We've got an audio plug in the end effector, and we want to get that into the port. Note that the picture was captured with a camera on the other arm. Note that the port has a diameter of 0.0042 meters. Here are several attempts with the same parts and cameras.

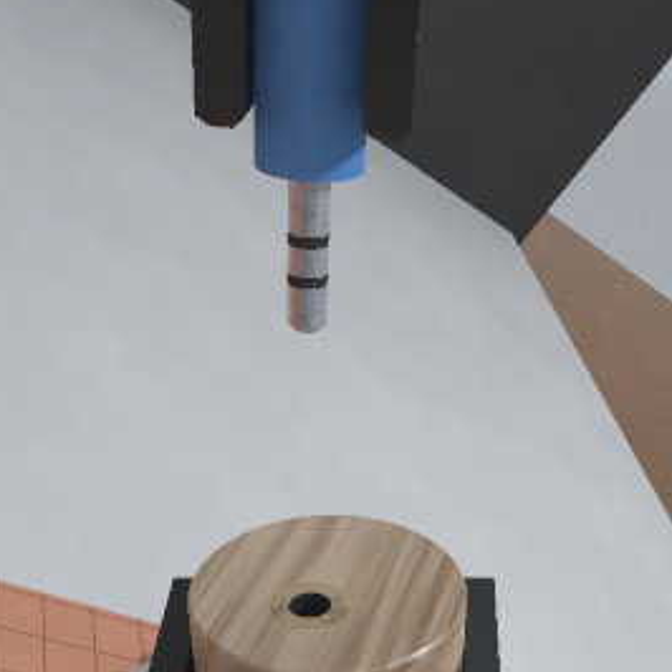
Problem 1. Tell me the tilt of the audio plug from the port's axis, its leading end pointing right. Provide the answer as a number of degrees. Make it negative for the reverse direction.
-3
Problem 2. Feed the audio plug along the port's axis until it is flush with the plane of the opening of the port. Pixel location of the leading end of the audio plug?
x=314, y=565

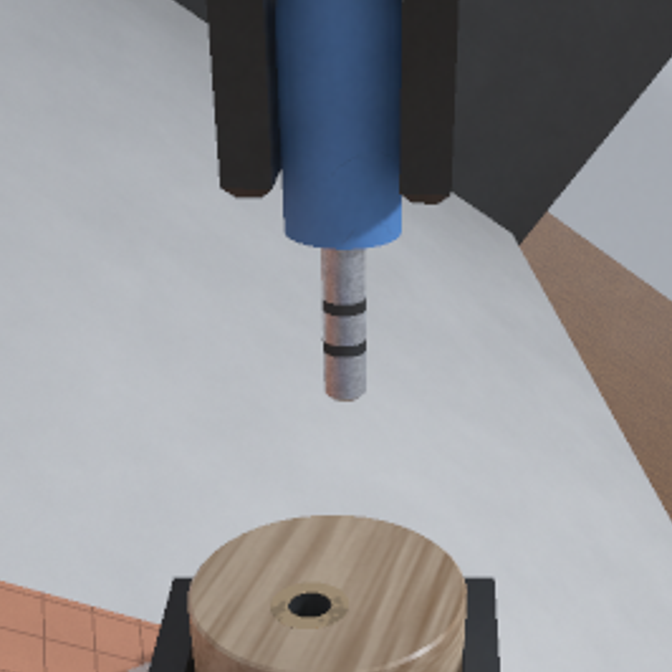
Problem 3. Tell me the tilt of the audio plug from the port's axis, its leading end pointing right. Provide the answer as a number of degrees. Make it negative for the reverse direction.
0
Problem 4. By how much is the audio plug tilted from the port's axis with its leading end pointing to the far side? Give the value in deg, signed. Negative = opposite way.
0
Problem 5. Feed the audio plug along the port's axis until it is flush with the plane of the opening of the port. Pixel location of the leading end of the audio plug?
x=348, y=613

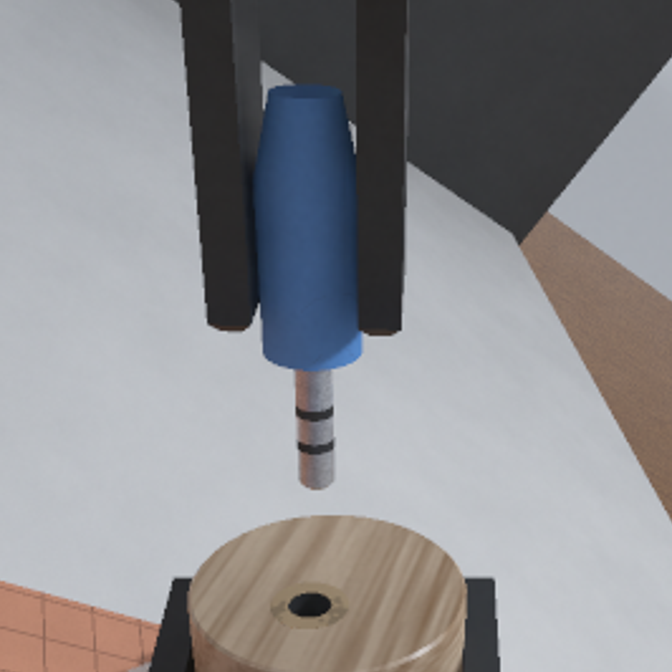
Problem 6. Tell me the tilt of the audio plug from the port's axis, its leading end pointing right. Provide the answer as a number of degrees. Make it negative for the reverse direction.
0
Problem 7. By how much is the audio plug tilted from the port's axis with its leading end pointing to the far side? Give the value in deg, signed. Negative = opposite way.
0
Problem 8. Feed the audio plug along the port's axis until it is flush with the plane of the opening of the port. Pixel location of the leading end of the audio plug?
x=319, y=562

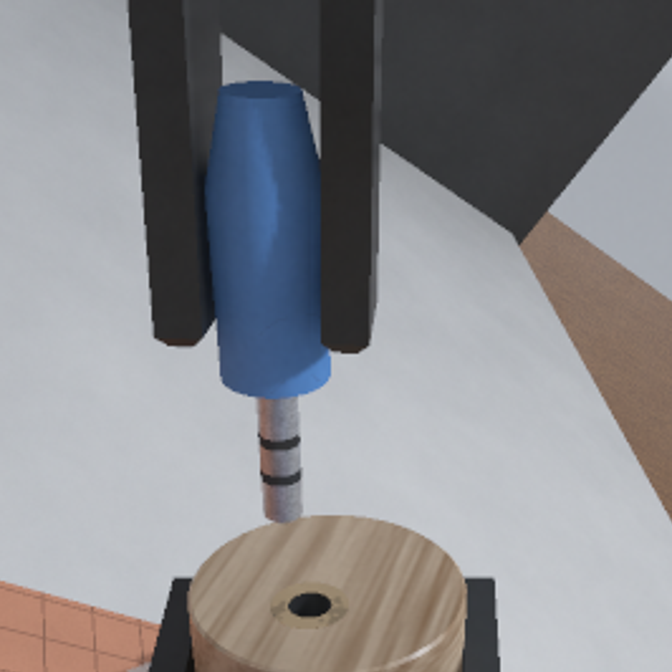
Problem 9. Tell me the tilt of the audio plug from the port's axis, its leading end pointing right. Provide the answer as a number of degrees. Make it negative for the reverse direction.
0
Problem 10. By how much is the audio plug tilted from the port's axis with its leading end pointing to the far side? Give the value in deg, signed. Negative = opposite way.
1
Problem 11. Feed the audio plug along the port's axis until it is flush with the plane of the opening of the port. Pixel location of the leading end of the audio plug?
x=288, y=615

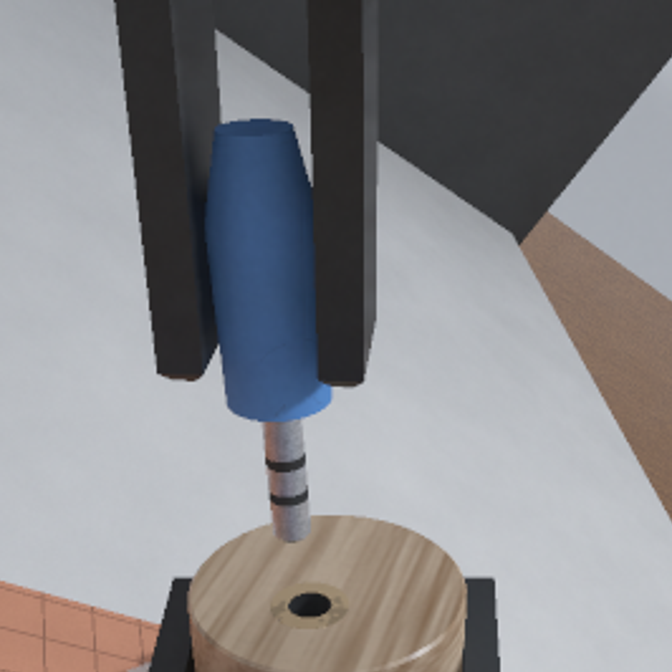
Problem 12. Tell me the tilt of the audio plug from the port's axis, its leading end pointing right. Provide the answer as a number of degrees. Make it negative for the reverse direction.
2
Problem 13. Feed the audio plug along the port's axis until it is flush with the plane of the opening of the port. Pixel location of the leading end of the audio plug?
x=295, y=605

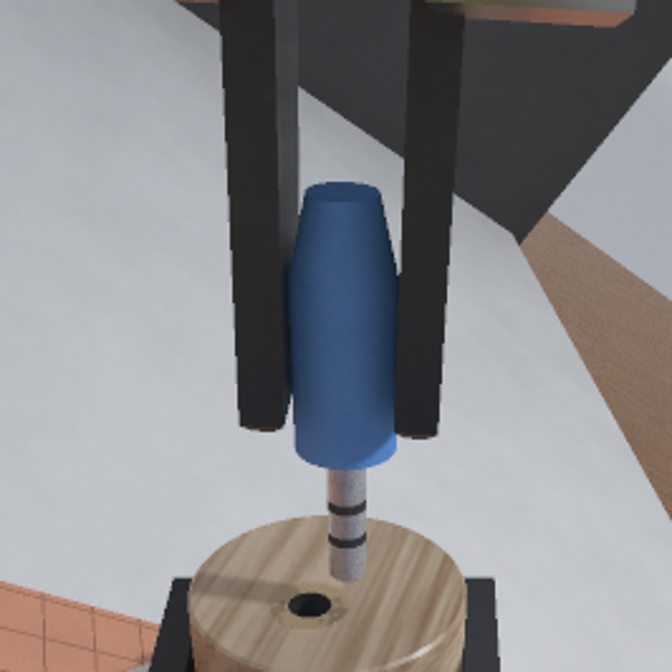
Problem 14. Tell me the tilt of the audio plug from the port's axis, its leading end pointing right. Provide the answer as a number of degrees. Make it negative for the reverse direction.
0
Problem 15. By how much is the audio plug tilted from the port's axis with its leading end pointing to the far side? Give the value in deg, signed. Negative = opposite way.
0
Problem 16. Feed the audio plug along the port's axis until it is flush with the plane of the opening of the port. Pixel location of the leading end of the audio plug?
x=348, y=602

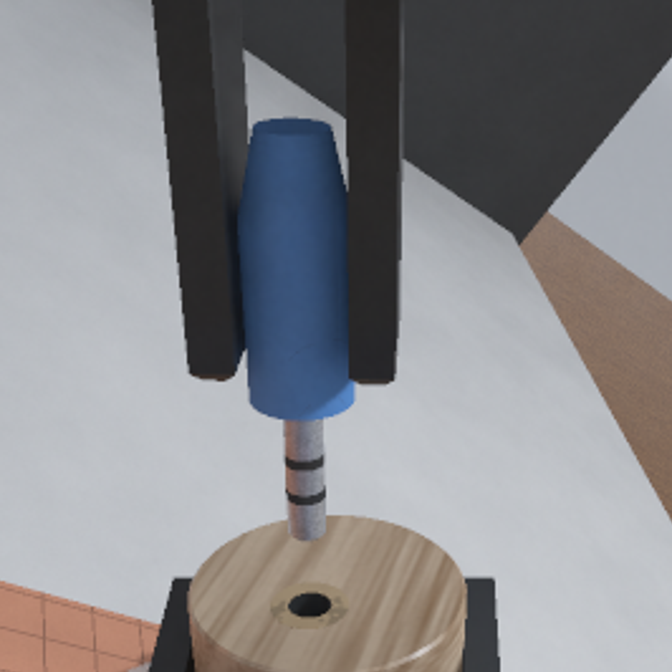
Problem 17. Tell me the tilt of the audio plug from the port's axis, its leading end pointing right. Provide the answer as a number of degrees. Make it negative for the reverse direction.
0
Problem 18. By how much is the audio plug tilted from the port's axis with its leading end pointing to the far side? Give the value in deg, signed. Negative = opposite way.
0
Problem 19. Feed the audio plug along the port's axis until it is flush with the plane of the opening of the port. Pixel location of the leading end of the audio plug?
x=309, y=605

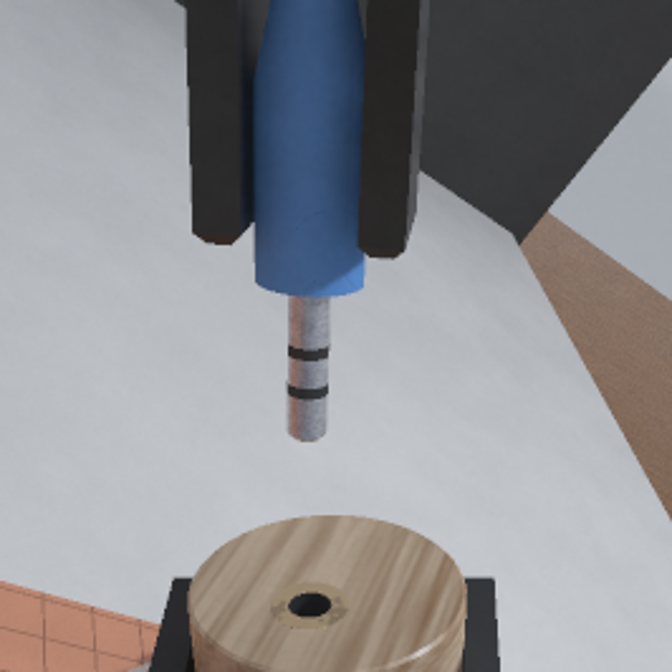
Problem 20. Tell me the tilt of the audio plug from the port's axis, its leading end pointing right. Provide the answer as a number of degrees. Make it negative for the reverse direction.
-3
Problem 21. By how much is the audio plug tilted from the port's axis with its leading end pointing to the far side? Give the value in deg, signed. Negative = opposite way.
-4
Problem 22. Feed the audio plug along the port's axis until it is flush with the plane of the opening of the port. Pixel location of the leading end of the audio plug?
x=312, y=595
